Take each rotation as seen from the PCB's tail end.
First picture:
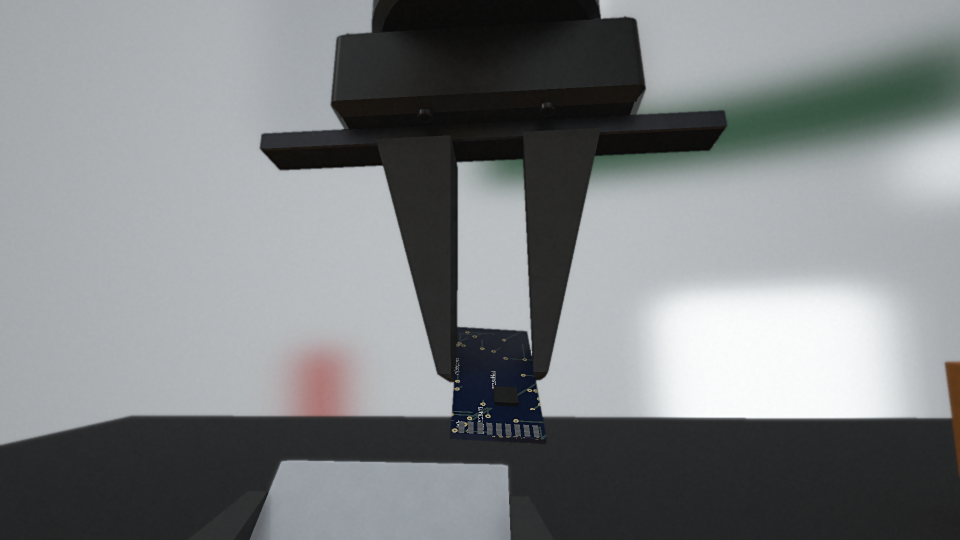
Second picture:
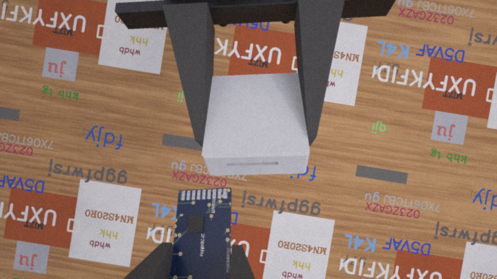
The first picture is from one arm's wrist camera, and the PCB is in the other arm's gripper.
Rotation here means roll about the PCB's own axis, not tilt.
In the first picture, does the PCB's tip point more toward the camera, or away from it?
Toward
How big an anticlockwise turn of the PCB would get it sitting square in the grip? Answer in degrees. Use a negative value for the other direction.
-8
